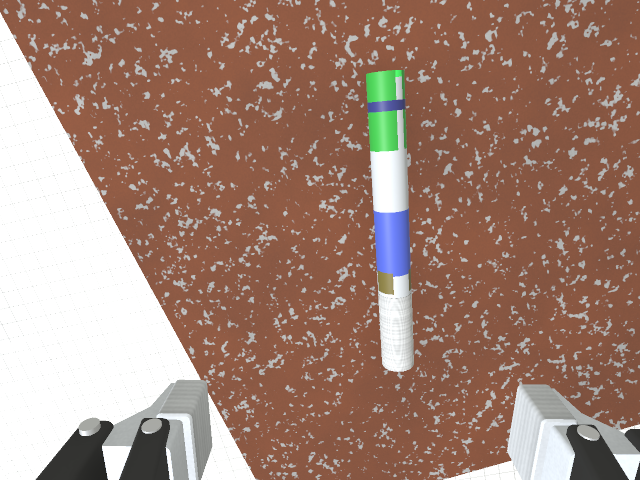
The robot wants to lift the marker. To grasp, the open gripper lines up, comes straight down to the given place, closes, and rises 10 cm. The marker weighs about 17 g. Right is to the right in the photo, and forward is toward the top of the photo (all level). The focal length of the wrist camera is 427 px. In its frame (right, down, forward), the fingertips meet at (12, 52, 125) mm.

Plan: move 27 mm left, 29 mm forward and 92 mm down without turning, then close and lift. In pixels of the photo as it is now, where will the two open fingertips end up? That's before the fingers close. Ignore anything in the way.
(199, 231) and (382, 233)

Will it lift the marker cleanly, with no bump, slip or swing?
No.

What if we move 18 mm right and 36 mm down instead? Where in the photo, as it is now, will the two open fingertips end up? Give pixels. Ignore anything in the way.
(283, 348) and (520, 351)

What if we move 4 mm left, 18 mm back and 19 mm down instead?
(217, 418) and (470, 421)
